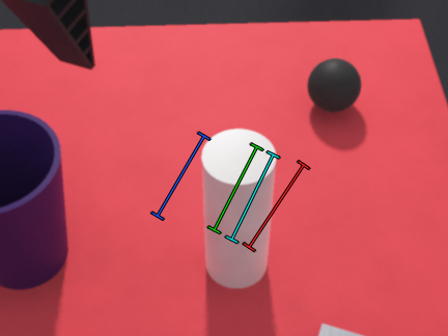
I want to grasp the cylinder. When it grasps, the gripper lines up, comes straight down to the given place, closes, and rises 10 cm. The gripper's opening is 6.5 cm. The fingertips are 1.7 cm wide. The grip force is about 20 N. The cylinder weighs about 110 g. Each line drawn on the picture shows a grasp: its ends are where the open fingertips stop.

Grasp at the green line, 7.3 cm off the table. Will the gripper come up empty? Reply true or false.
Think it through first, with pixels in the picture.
Open fingertips: (214, 229) and (256, 146)
Way in: clear.
The fingers overlap it by 2.9 cm from their tips.
Width at the pads: 3.9 cm
Once gripped, the pads press on it head-on.
Weight: about 110 g
Center of mass: (237, 214), 0.2 cm horizontally from the middle of where it's gripped
The pads can hold that.
Answer: false
